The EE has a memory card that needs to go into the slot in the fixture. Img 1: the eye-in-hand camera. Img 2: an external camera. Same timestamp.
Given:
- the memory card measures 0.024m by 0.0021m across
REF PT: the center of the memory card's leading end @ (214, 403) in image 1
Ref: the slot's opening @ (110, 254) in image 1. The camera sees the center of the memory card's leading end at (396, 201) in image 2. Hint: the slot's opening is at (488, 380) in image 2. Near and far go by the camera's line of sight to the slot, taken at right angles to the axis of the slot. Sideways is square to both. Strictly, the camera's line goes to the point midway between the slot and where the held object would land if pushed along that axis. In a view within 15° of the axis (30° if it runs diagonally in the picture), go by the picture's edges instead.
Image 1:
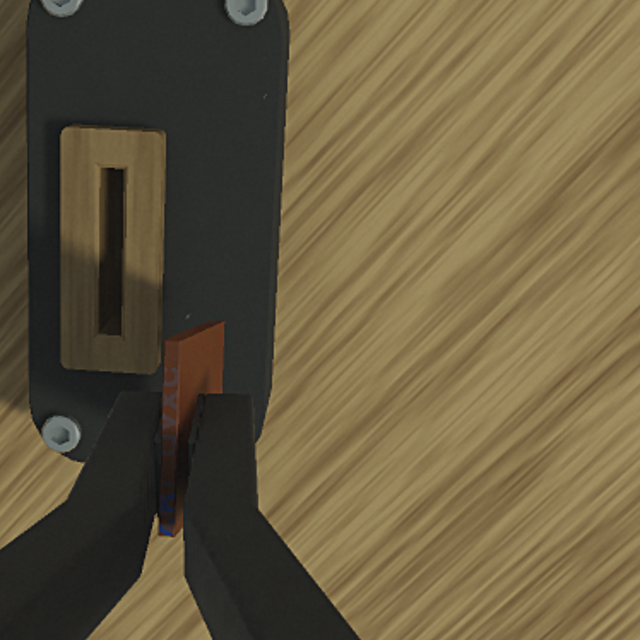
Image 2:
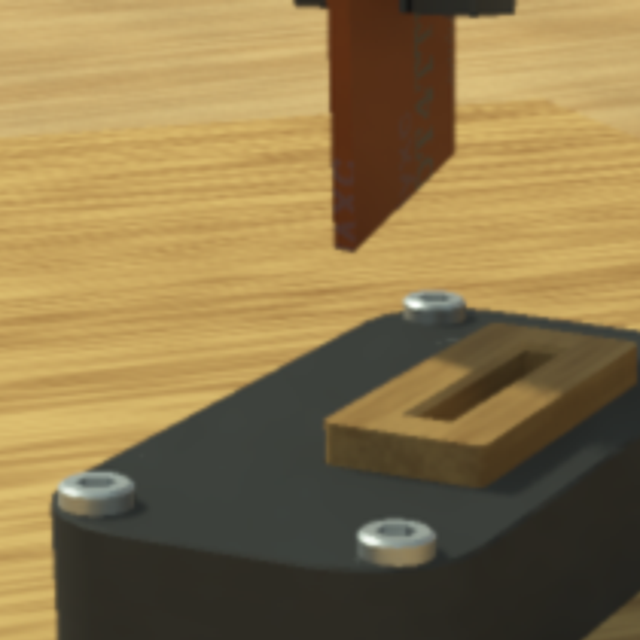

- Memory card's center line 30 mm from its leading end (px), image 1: (172, 436)
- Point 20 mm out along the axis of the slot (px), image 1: (81, 285)
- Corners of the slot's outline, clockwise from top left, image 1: (99, 167), (123, 169), (120, 336), (97, 335)
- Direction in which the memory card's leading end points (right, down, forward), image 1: [0.15, -0.11, 0.98]
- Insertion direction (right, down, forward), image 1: [0.09, -0.29, 0.95]
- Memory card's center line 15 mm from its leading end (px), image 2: (394, 43)
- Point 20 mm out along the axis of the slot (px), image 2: (491, 149)
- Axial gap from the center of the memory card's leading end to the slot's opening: 9.9 mm
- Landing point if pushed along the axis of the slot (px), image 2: (396, 307)
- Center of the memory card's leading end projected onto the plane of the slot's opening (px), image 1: (222, 382)

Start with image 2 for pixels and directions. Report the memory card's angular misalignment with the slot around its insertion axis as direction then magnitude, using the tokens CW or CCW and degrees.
CCW 1.6

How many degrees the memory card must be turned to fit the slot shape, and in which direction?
1.6° clockwise

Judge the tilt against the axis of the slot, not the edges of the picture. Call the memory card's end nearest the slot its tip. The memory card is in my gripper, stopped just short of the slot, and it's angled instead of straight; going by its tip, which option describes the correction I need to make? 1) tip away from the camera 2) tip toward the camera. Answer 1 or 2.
2

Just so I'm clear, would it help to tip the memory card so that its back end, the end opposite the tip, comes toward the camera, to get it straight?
No

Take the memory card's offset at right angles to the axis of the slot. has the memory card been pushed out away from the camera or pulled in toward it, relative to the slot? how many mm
pushed out away from the camera, 24.3 mm

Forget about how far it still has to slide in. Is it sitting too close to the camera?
No
